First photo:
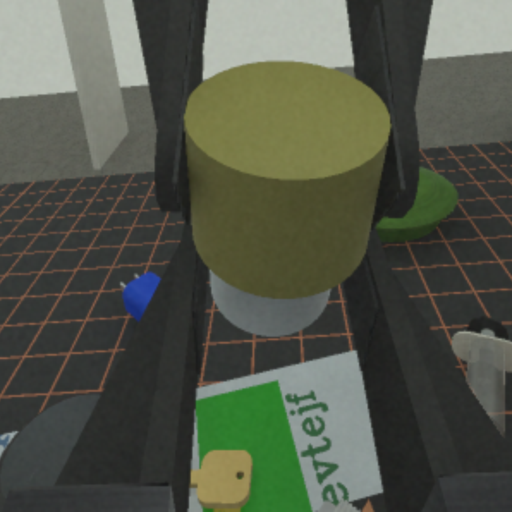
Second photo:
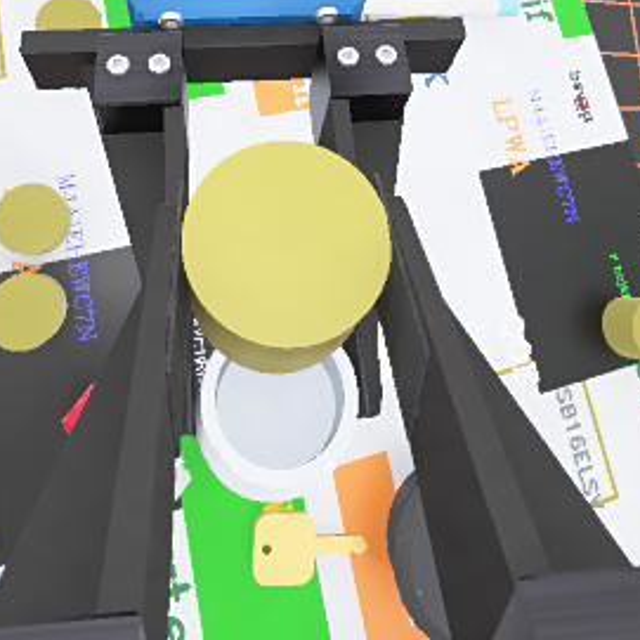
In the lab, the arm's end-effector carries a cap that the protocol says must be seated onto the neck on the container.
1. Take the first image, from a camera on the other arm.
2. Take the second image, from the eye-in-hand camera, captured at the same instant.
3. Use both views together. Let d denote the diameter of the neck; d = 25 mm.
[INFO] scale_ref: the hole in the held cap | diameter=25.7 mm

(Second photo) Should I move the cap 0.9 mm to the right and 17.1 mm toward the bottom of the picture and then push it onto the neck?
Yes. It's already straight, so go ahead.
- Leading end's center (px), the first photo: (280, 223)
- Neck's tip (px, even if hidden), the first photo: (277, 167)
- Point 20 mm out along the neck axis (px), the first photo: (283, 83)
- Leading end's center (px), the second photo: (276, 279)
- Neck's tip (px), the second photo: (280, 394)
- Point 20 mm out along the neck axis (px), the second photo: (289, 374)
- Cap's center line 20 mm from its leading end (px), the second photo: (285, 242)
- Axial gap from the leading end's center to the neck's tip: 2.9 mm
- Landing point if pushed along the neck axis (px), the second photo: (275, 284)
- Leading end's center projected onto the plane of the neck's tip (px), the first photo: (279, 235)
